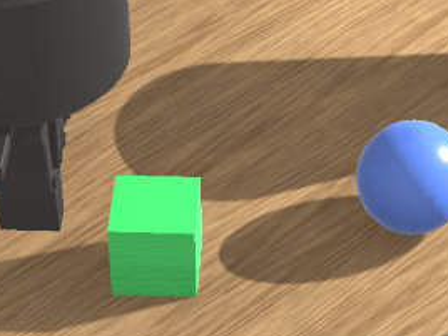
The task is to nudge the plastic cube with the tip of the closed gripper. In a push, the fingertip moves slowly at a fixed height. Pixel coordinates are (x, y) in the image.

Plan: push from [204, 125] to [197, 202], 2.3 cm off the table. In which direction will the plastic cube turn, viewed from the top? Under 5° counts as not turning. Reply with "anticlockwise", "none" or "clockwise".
clockwise
